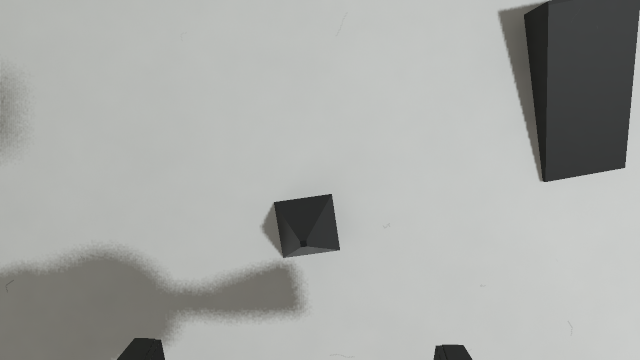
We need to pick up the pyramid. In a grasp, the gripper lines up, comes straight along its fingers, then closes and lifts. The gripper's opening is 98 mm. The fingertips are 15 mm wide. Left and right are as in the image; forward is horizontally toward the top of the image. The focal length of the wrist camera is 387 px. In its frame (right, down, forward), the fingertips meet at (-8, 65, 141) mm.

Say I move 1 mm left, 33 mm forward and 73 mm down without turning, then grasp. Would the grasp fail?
No.

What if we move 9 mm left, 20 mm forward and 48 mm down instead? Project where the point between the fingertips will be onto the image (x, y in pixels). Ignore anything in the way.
(286, 259)

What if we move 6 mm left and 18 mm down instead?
(285, 331)

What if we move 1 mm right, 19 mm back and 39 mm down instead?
(306, 346)

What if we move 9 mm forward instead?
(297, 334)

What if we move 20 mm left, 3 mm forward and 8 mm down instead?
(248, 337)

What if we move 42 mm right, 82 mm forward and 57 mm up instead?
(494, 131)

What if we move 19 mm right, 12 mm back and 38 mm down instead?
(346, 333)
